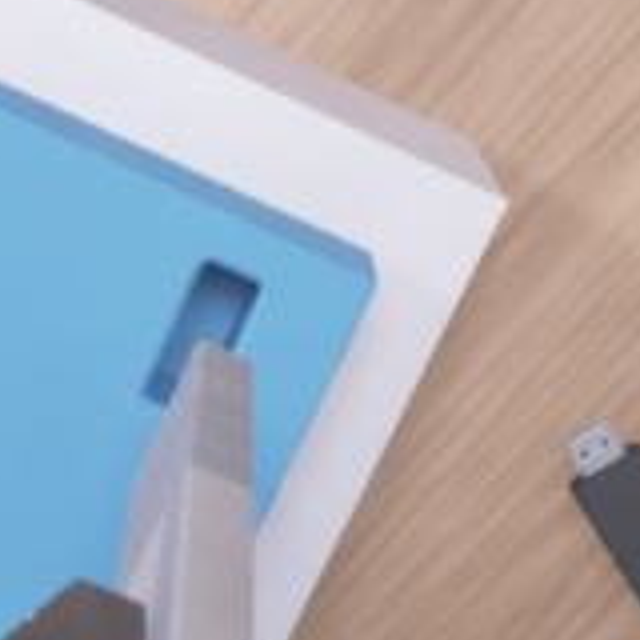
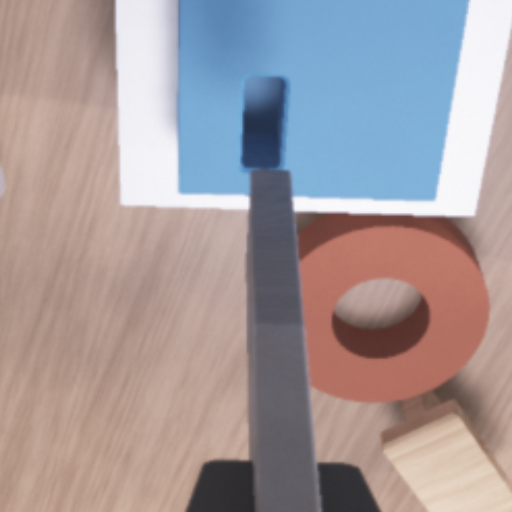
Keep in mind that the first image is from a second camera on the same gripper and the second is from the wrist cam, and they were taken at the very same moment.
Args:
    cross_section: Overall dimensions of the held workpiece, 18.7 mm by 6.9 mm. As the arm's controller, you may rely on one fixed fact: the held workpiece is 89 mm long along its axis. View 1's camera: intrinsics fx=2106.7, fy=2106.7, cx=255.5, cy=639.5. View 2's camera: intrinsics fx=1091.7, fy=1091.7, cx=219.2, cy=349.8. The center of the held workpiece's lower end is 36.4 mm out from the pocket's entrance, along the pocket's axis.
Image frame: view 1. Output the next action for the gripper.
It's lined up and straight, so slide it straight in.
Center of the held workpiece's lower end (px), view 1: [193, 425]
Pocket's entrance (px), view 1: [202, 343]
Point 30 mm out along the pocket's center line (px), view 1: [196, 410]
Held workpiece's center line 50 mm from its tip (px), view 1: [178, 588]
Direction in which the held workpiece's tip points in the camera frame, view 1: [0.00, -0.38, 0.92]
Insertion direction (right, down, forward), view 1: [0.00, -0.38, 0.92]
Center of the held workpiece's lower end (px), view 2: [268, 218]
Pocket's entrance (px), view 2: [262, 125]
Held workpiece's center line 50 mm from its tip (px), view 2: [276, 403]
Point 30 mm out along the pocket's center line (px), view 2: [266, 199]
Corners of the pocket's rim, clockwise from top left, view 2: [244, 77], [286, 78], [280, 170], [240, 169]
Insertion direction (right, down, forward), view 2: [0.01, -0.60, 0.80]
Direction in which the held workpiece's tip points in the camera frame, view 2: [0.01, -0.60, 0.80]
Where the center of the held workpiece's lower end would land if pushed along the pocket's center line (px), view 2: [263, 125]
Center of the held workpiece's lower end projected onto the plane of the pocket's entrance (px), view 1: [201, 342]
